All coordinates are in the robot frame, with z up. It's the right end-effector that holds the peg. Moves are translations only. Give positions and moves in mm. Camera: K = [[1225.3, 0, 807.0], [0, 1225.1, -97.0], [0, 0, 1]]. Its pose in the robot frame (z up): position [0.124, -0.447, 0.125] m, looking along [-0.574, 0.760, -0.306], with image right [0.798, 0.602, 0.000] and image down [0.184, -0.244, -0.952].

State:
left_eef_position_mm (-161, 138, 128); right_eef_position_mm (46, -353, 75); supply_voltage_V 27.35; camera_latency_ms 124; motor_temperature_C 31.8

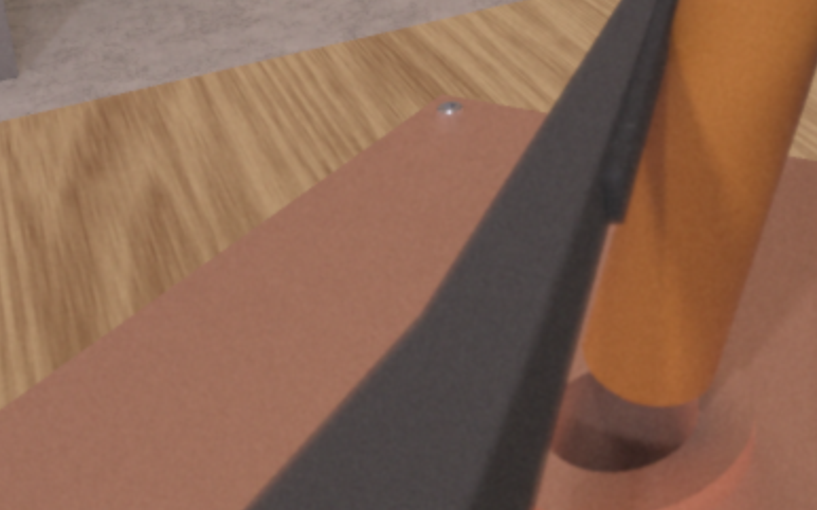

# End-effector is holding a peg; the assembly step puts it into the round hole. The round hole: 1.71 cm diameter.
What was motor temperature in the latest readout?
31.8 C
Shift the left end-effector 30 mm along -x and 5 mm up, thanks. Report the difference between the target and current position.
(-30, 0, 5)
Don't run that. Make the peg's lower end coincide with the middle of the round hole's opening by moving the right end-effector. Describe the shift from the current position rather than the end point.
(0, -4, -4)
